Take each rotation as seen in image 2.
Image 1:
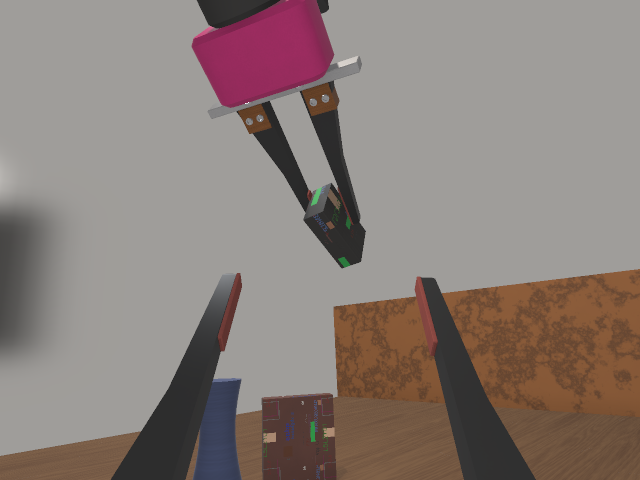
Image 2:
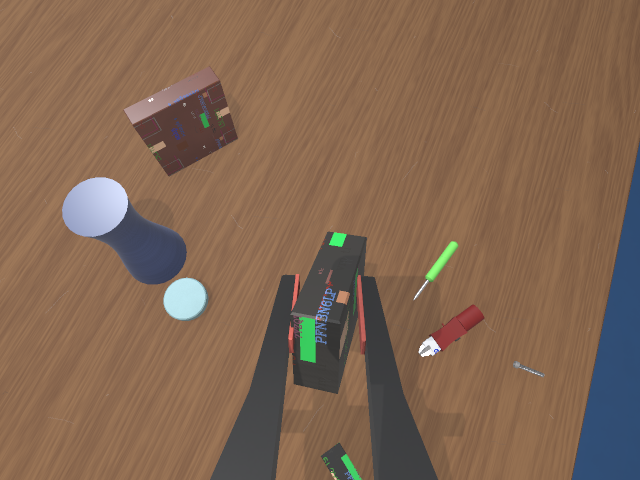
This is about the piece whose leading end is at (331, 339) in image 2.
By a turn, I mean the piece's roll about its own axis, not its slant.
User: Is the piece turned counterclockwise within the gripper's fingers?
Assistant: No
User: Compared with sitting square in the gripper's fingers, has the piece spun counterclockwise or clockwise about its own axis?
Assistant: Clockwise
